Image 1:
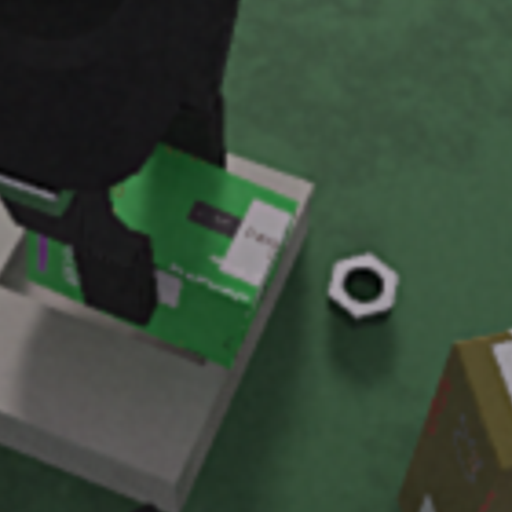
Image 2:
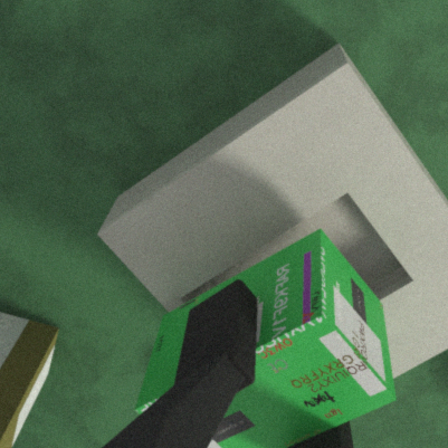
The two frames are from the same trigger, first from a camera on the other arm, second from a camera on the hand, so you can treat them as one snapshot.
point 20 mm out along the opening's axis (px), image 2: (297, 335)
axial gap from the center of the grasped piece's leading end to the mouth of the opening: 3.8 mm
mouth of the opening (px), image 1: (125, 269)
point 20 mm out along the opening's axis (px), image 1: (121, 227)
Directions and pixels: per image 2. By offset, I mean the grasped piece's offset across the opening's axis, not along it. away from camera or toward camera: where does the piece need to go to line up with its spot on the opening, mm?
toward camera, 3.8 mm
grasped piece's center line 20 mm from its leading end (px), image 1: (160, 232)
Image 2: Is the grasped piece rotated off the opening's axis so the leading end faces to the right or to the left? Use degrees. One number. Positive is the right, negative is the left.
3
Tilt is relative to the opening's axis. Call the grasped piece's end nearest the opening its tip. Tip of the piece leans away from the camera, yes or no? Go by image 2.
No
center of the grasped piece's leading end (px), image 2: (270, 309)
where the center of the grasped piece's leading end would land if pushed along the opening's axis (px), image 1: (153, 283)
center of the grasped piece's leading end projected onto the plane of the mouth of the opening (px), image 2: (270, 301)
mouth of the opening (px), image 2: (295, 289)
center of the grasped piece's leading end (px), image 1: (153, 275)
